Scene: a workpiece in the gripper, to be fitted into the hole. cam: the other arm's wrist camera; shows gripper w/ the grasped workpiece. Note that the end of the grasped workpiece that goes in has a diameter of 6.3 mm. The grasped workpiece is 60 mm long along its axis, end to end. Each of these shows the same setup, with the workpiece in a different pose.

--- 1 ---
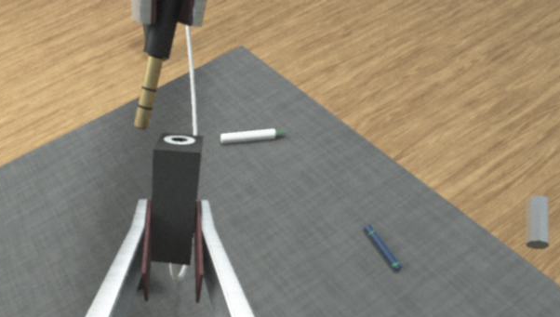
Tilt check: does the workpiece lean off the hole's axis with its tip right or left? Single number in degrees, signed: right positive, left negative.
-12

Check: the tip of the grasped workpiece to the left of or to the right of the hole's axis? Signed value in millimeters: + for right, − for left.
-16.7

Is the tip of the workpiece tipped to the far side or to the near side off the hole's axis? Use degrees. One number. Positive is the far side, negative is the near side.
-1

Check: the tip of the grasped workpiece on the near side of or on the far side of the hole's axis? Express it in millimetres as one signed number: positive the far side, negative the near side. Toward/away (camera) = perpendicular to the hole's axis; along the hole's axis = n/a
14.3
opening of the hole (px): (179, 139)
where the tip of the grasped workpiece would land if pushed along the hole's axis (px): (140, 129)

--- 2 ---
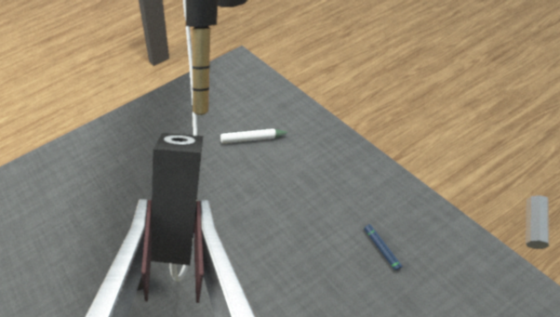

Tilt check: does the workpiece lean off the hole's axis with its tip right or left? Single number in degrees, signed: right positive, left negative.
5

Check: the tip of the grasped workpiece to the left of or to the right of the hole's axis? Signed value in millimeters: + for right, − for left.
7.6

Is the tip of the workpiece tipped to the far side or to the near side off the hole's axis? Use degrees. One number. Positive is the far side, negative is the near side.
5
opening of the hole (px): (179, 139)
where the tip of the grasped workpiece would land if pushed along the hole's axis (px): (198, 140)

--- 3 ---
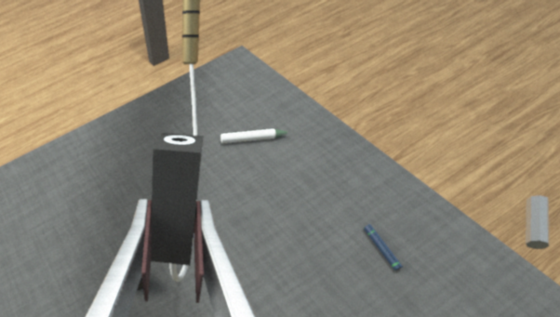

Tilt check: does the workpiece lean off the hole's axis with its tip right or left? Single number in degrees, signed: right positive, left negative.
3

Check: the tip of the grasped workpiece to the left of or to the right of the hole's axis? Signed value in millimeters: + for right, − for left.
2.1

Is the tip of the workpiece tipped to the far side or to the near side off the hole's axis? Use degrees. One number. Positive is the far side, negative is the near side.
-1

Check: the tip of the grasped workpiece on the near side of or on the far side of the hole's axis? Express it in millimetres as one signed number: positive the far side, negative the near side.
7.1
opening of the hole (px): (179, 139)
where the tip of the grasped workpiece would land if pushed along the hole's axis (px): (184, 135)
